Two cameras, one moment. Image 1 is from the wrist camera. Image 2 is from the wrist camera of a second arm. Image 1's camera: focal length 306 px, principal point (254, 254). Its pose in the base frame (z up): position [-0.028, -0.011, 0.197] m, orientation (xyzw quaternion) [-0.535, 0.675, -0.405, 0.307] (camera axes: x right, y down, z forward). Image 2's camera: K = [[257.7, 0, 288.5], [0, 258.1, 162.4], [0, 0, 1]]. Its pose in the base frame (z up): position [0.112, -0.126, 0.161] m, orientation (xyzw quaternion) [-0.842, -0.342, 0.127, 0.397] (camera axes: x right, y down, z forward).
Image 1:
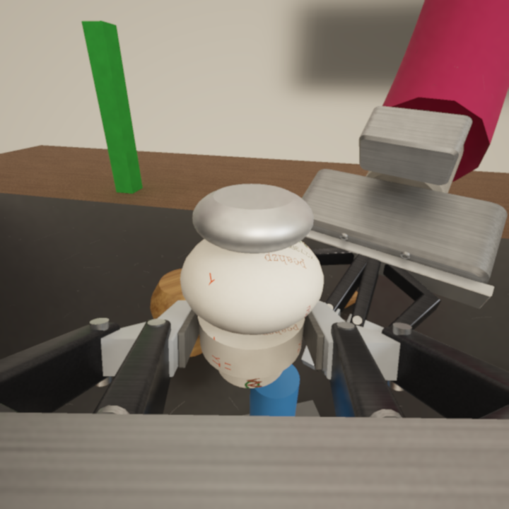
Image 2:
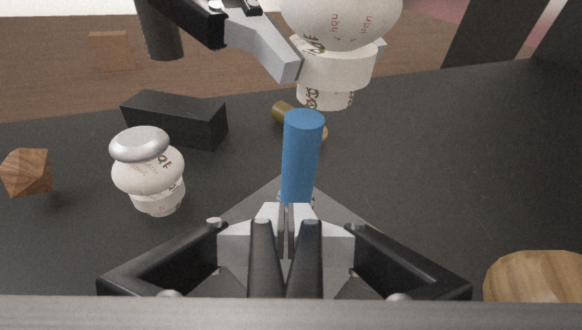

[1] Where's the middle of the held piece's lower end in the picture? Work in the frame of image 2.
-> (324, 97)
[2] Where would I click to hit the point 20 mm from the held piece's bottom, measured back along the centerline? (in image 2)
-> (331, 53)
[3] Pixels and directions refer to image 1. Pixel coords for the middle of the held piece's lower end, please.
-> (250, 359)
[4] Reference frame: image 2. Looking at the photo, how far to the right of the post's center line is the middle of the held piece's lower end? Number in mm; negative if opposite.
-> 7.6
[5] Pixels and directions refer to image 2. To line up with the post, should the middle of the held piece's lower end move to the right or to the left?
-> Left
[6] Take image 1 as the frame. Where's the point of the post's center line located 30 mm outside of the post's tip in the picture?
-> (279, 316)
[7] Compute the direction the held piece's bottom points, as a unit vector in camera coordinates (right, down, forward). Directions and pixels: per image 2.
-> [-0.06, 0.76, 0.65]
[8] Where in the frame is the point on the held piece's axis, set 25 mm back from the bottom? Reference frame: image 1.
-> (251, 306)
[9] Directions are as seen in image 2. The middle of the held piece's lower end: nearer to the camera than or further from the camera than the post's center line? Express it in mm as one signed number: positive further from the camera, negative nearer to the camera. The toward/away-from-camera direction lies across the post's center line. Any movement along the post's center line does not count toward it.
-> 5.8
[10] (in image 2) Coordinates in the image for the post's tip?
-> (304, 118)
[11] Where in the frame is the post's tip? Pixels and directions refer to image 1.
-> (274, 376)
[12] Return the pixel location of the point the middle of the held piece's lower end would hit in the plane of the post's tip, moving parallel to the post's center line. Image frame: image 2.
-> (321, 113)
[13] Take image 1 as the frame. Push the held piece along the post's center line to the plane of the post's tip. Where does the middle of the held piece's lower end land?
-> (250, 374)
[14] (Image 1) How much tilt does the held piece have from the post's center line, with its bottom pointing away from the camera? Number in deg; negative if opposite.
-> 0
